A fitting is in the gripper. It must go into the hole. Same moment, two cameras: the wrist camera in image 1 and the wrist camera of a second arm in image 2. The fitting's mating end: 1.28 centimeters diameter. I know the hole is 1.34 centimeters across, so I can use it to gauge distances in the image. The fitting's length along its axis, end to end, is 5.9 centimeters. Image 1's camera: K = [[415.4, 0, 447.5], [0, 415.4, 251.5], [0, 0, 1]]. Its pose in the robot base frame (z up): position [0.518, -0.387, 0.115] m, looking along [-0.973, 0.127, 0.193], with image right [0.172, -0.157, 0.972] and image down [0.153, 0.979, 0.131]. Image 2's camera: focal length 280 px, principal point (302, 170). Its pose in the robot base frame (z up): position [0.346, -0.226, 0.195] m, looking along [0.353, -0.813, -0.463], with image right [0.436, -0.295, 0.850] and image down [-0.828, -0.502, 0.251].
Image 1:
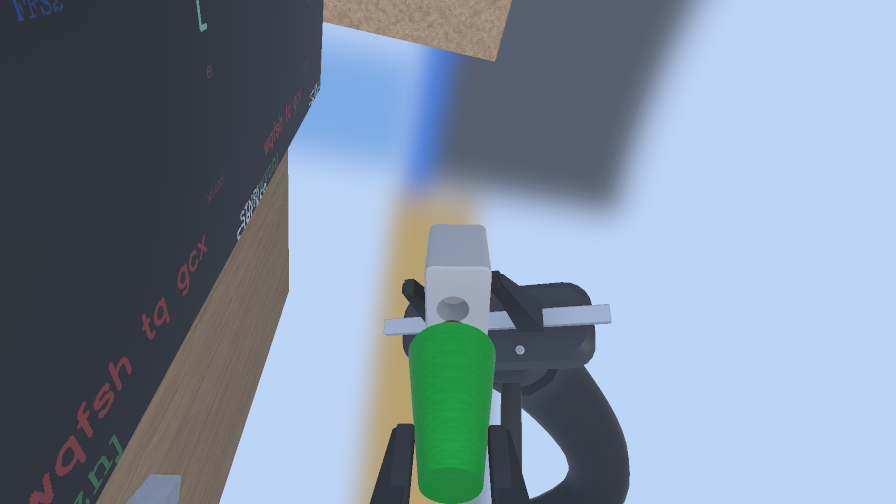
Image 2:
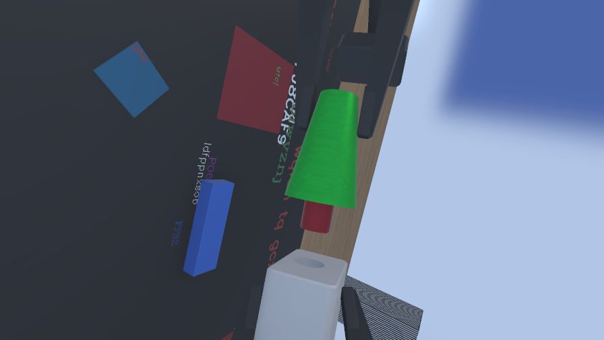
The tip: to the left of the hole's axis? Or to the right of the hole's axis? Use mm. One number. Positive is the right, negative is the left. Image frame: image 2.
-0.2
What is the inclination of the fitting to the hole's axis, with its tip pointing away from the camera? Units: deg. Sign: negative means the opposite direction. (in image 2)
0
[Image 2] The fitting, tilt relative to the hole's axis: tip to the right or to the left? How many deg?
0°
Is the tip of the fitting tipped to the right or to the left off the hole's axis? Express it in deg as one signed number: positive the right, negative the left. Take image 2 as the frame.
0
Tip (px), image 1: (452, 332)
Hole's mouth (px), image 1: (453, 309)
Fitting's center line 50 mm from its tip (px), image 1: (451, 454)
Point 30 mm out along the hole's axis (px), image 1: (452, 364)
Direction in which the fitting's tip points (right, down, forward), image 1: [0.02, -0.51, 0.86]
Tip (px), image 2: (314, 229)
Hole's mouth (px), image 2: (309, 262)
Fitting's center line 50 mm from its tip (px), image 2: (335, 115)
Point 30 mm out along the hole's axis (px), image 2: (321, 192)
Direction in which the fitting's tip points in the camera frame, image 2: [-0.19, 0.98, -0.05]
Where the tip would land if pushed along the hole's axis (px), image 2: (308, 262)
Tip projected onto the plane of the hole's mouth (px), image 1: (452, 309)
